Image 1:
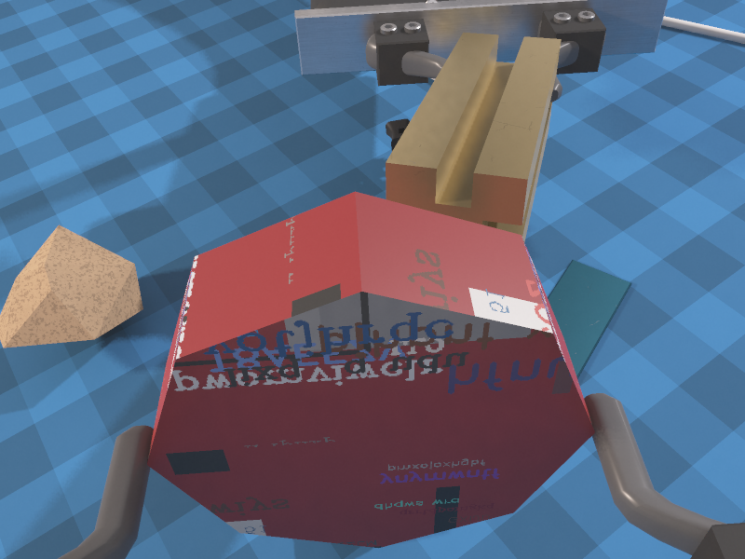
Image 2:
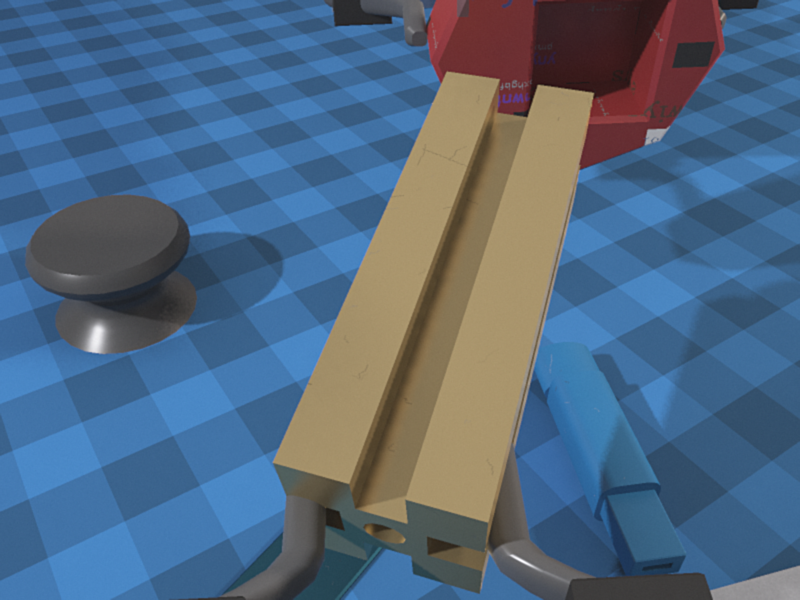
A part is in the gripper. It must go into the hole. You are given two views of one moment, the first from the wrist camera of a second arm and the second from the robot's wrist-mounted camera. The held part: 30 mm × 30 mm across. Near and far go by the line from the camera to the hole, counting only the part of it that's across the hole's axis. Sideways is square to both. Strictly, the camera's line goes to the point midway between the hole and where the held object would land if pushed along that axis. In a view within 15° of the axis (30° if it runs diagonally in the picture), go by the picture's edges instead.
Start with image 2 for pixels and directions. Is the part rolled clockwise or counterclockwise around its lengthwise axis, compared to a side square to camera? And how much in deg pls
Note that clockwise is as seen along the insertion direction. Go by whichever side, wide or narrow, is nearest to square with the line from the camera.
counterclockwise, 10°

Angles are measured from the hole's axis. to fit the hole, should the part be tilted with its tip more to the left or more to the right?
left

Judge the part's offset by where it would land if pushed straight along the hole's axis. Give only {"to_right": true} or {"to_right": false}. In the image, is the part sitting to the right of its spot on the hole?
{"to_right": false}

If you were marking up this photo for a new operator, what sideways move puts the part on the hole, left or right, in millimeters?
Right, 22.9 mm

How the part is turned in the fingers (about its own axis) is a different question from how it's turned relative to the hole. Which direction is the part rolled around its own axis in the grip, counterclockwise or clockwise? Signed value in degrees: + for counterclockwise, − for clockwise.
1

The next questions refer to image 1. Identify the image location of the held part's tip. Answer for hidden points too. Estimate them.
(451, 231)

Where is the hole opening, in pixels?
(342, 352)

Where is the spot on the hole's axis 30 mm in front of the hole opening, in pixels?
(338, 246)

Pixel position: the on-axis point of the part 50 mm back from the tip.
(487, 136)

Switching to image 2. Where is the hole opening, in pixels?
(595, 65)

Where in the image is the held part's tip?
(513, 140)

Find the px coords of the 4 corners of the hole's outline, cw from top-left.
(540, 7), (670, 1), (644, 117), (528, 122)

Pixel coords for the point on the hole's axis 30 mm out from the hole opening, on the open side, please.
(625, 129)

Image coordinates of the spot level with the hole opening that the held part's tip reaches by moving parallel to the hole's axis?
(495, 69)

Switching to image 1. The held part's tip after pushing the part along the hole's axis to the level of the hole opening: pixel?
(475, 343)

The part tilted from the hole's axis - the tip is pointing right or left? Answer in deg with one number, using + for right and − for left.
-19

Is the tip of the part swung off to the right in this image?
No.
